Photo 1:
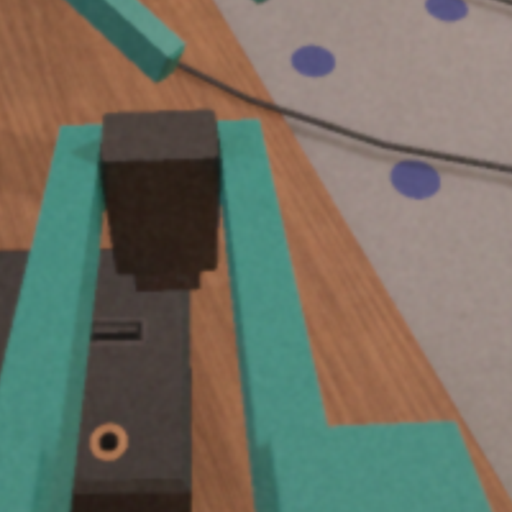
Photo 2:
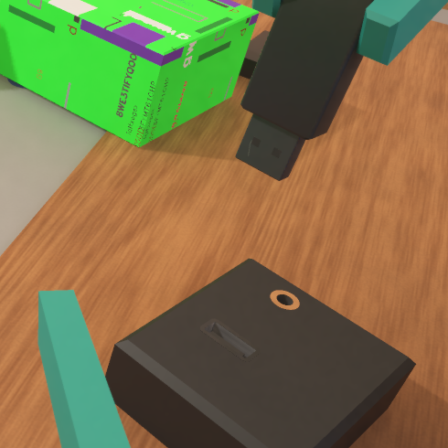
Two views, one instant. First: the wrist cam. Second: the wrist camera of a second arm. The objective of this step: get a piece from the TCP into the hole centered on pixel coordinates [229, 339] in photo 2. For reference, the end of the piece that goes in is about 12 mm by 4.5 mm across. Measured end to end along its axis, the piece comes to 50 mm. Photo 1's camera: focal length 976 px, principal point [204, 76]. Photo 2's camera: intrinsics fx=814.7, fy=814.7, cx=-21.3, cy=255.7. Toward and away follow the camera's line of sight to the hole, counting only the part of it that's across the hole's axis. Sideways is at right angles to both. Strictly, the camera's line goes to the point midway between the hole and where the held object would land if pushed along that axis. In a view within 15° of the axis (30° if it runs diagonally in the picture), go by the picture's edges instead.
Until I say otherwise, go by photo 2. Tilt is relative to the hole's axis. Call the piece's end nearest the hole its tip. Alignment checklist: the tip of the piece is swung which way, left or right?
left
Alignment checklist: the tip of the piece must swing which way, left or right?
right
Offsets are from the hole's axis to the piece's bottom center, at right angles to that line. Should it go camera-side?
Yes.
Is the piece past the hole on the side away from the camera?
Yes
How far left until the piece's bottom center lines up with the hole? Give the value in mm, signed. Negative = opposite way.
-8
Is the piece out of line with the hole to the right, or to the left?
left
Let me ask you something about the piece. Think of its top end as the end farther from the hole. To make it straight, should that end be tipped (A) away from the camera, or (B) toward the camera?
B
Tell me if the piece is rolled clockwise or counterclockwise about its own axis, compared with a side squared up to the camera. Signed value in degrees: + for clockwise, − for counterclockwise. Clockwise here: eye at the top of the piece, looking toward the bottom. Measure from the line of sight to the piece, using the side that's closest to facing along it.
+20
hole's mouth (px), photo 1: [114, 331]
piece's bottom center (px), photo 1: [168, 280]
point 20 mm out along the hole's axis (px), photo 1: [108, 283]
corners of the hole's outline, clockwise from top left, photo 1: [88, 322], [142, 321], [142, 340], [86, 341]
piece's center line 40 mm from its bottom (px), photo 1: [161, 168]
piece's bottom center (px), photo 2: [261, 167]
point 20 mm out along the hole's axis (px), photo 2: [256, 277]
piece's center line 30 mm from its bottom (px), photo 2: [316, 42]
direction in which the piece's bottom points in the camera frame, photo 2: [-0.19, 0.81, 0.56]
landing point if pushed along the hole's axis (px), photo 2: [212, 293]
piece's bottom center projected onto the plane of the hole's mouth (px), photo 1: [172, 376]
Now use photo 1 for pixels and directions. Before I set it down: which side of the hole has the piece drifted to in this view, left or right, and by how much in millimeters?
Right, 12 millimeters
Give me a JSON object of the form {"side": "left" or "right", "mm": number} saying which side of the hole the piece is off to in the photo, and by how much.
{"side": "right", "mm": 12}
